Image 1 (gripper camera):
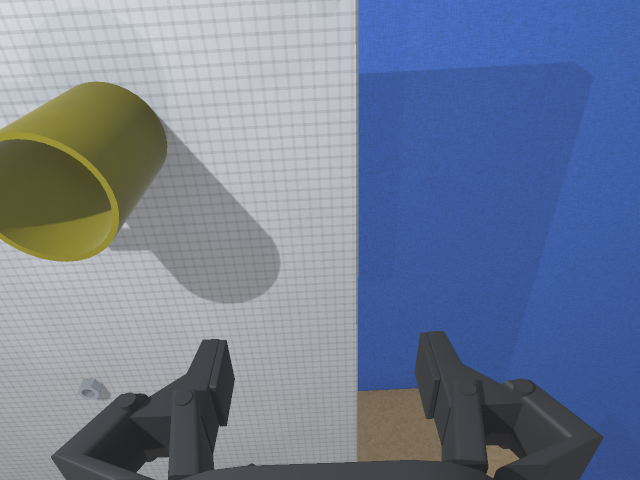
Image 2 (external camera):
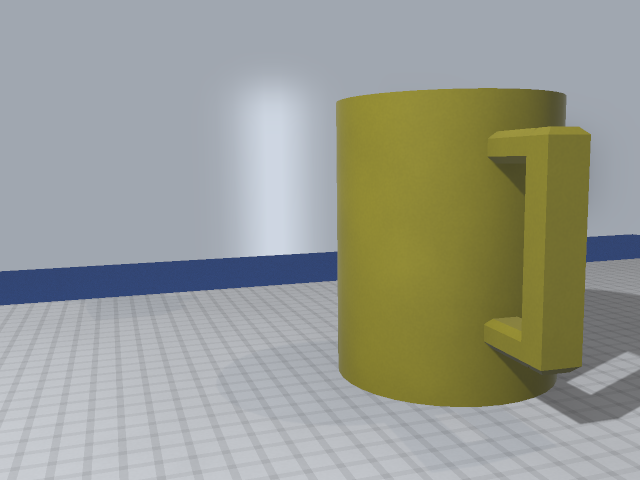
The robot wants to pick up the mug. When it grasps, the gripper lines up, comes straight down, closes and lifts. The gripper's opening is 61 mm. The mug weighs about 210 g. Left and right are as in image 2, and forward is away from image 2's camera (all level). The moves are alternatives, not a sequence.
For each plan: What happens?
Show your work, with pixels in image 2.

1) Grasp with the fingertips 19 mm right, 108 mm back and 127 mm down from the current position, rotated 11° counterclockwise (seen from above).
Open fingertips: (350, 174) and (440, 176)
Their height above the table: 67 mm
Way in: clear.
The fingers overlap it by 26 mm from their tips.
Width at the pads: 4 mm
Once gripped, the pads press on it about 10° from head-on.
Weight: about 210 g
Center of mass: (453, 257), 41 mm horizontally from the middle of where it's gripped
The pads can hold that.
Answer: It's held firmly, and lifts cleanly.

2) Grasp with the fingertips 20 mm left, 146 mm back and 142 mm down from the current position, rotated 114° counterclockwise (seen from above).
Open fingertips: (204, 230) and (350, 217)
Their height above the table: 53 mm
Way in: a finger hits the mug at (351, 106).
Answer: A finger hits the mug on the way in.
